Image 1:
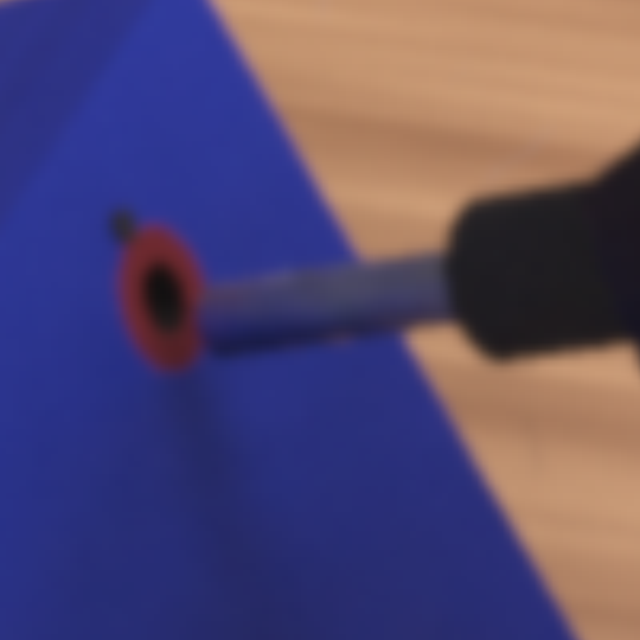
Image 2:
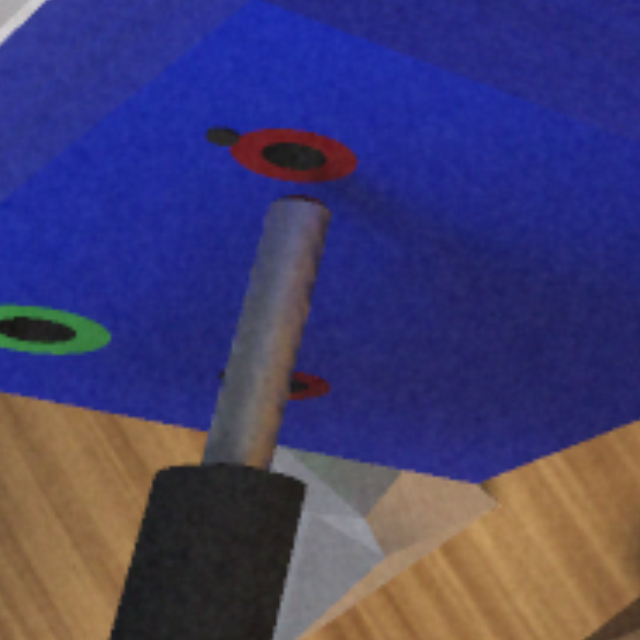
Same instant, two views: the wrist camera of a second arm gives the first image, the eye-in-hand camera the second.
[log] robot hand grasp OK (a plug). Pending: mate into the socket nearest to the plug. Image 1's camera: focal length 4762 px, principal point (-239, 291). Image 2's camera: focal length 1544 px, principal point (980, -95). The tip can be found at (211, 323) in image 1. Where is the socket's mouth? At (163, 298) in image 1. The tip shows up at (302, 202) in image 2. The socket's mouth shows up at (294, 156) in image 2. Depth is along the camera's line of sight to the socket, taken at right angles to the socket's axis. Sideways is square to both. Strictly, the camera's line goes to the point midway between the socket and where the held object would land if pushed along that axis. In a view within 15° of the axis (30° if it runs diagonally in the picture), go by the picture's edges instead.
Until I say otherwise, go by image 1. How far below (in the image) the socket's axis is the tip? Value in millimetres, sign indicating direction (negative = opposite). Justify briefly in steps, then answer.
Tip at (211, 323), socket at (163, 298)
Gap along the axis ≈ 2.6 mm
Pushed straight in, it lands at (171, 330)
Its miss has a component of 33.0 px toward the bottom of the picture
Scale that way ≈ 18.74 px/mm
Offset = 33.0 / 18.74 = 1.8 mm
Answer: 1.8
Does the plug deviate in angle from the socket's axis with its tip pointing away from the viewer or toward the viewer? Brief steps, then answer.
Tip at (211, 323)
20 mm back along its center line: (525, 274)
If it were straight, that would be at (534, 260)
The difference has a component of 10.6 px toward the viewer
At about 10.25 px/mm, that's 10.6 / 10.25 = 1.0 mm
Its rear end leans asin(1.0 / 20) = 3° that way, so its tip points away from the viewer
Answer: Away
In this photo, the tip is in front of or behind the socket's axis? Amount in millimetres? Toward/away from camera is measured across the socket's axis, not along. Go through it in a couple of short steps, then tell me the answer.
Image 1: tip at (211, 323), socket at (163, 298)
Image 2: tip at (302, 202), socket at (294, 156)
Let g be the gap along the axis, d the offset away from image 1's camera, and s the offset downward in image 1
s ≈ 1.8 mm
In image 1 it looks 2.2 mm out along the axis: 0.82 g + 0.57 d = 2.2
In image 2 it looks 2.9 mm out along the axis: 0.91 g - 0.25 d + 0.34 s = 2.9
Solving: g = 2.6 mm, d = 0.2 mm
Answer: Behind, 0.2 mm
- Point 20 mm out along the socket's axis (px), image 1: (482, 235)
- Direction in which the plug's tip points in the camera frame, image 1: [-0.73, 0.13, 0.68]
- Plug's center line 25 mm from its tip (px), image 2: (200, 606)
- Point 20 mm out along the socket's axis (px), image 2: (224, 459)
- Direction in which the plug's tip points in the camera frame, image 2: [0.00, -0.84, 0.54]
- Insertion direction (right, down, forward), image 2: [-0.05, -0.82, 0.58]
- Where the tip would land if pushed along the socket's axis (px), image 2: (310, 167)
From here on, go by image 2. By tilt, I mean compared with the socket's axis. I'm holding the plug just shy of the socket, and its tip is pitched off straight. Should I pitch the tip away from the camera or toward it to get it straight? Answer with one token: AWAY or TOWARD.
AWAY
